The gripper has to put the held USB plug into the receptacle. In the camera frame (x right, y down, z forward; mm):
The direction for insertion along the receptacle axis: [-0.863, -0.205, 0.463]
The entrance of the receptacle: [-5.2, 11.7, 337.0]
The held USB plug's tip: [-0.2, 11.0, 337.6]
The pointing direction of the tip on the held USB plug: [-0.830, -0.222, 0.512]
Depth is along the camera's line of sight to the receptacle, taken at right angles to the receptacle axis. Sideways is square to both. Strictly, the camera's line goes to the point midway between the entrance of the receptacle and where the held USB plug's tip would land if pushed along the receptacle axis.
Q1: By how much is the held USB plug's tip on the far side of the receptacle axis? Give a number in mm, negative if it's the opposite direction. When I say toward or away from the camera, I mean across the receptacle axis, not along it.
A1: 2.6

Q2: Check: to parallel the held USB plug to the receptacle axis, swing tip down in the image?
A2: yes

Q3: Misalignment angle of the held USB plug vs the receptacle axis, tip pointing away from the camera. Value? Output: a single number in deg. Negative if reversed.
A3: 3

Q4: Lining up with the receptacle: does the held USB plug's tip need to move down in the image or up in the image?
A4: down
